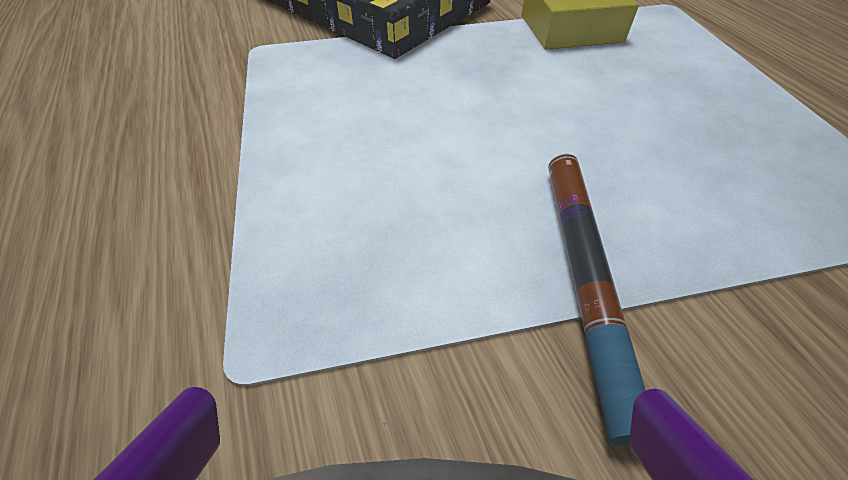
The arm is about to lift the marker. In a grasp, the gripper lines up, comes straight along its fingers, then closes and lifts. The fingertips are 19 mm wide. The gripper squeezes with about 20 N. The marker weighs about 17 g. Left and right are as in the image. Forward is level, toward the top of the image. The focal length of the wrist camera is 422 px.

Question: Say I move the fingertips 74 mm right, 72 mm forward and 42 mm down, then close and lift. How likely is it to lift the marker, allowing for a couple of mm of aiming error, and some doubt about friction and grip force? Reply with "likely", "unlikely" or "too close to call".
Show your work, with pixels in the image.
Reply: Open fingertips: [478, 270] and [713, 271]
Their height above the table: 14 mm
Way in: clear.
The fingers overlap it by 14 mm from their tips.
Width at the pads: 14 mm
Once gripped, the pads press on it about 15° from head-on.
Weight: about 17 g
Center of mass: [590, 271]
The pads can hold that.
Answer: likely
